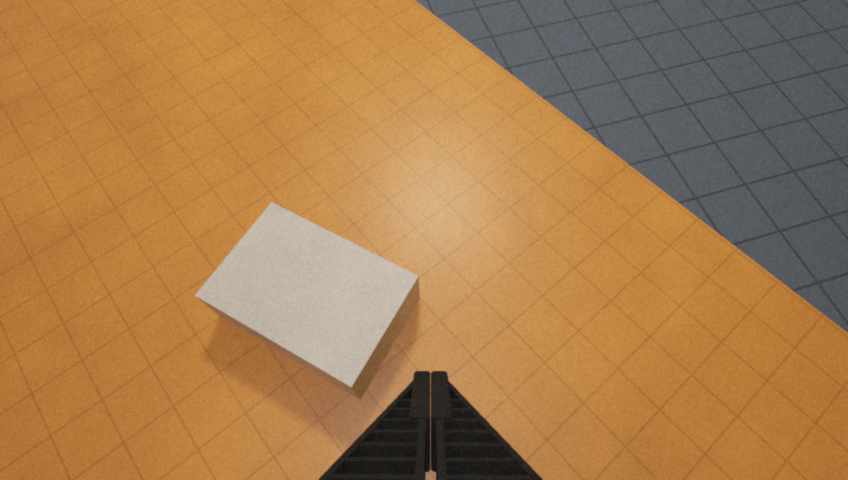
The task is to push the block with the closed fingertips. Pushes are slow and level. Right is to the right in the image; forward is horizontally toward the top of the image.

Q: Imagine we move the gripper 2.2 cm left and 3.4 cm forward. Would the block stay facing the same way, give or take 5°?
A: No.

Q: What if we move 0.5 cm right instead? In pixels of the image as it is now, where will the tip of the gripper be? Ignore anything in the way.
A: [444, 392]

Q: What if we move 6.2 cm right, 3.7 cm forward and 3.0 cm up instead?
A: [620, 255]

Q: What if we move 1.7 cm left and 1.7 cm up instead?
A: [375, 382]
